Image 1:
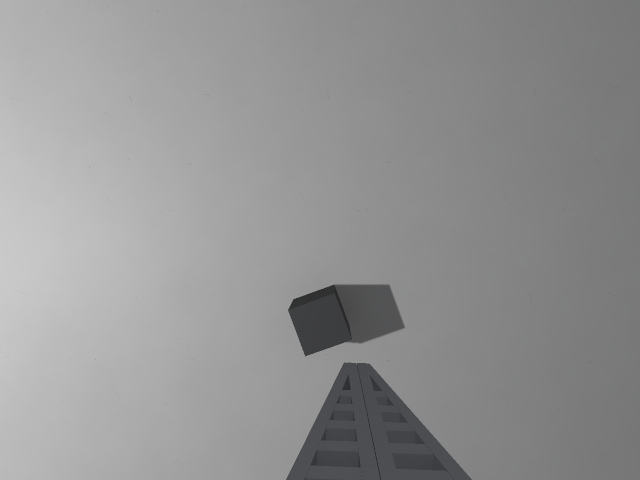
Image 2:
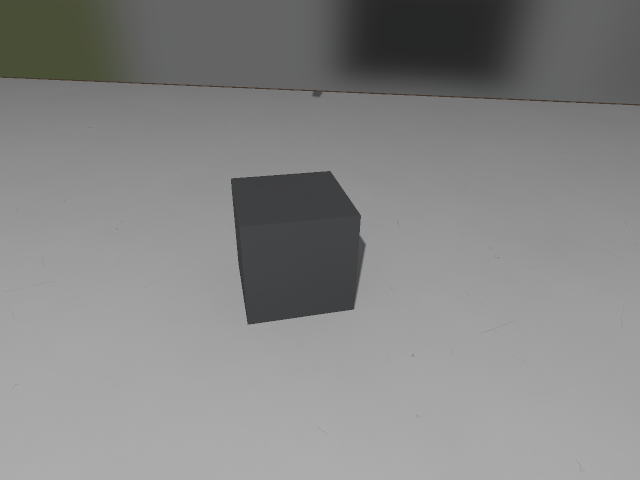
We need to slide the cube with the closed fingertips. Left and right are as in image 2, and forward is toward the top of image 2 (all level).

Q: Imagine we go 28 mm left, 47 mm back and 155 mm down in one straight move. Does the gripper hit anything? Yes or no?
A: No
